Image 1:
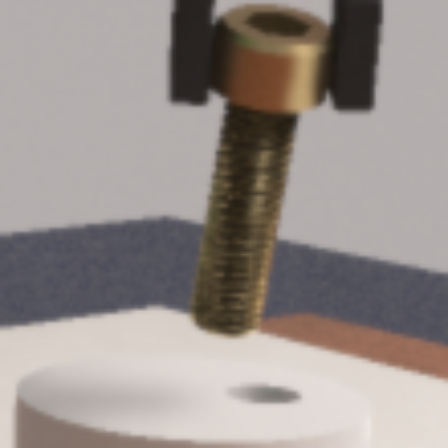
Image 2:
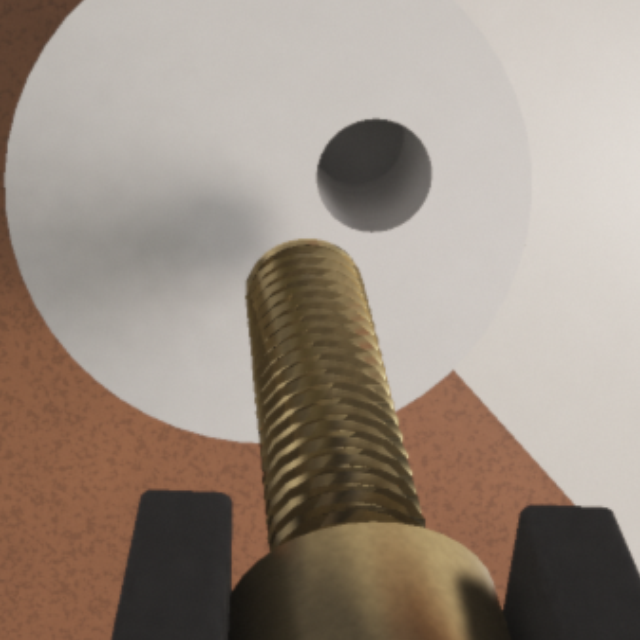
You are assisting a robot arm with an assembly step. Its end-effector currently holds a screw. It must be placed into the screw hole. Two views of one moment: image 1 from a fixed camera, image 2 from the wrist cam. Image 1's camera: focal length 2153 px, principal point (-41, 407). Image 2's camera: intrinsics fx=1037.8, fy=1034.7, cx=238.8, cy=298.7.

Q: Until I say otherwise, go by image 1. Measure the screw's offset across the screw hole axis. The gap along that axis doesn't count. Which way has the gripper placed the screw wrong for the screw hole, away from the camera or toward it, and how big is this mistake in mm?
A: Toward the camera, 12.3 mm.

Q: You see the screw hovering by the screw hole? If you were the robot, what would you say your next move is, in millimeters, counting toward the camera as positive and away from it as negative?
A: -12.3 mm

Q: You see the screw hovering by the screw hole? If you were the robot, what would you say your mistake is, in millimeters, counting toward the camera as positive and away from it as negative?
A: +12.3 mm

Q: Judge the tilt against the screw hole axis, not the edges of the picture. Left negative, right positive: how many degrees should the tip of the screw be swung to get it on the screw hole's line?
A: 6°

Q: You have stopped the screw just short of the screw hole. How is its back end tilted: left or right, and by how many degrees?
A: Right, 6°

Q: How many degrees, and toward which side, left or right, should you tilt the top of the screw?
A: 6 degrees, left

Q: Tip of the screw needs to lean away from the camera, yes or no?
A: No

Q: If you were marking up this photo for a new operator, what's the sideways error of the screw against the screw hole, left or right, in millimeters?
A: Left, 9.7 mm

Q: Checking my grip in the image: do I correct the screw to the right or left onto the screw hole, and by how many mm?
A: Right, 9.7 mm
